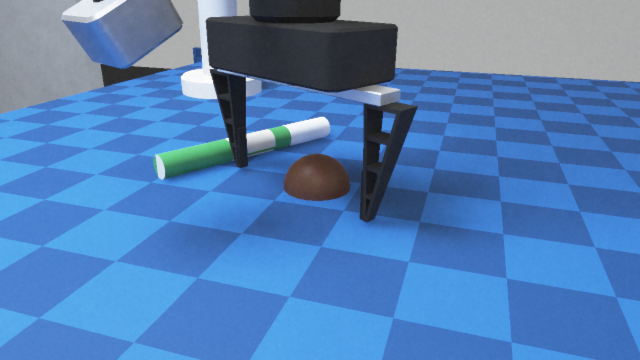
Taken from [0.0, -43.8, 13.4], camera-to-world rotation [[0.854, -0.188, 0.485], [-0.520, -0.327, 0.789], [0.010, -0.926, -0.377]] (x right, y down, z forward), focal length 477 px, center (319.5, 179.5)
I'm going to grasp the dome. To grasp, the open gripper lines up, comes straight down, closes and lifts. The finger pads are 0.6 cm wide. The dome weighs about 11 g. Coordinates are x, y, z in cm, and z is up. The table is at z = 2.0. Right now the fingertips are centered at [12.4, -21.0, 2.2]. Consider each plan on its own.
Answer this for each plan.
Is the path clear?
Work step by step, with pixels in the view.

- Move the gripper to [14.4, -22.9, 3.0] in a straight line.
Path of the gripper's tip: [296, 189] to [343, 180]
Height above the table: 0.2 cm to 1.0 cm
Nothing is in the way.
Answer: Yes

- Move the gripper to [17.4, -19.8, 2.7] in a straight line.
Path of the gripper's tip: [296, 189] to [354, 161]
Height above the table: 0.2 cm to 0.7 cm
Nothing is in the way.
Answer: Yes

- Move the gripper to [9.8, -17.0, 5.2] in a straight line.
Path of the gripper's tip: [296, 189] to [227, 129]
Height above the table: 0.2 cm to 3.2 cm
After 1.2 cm, a finger hits the marker at [230, 149].
Answer: No
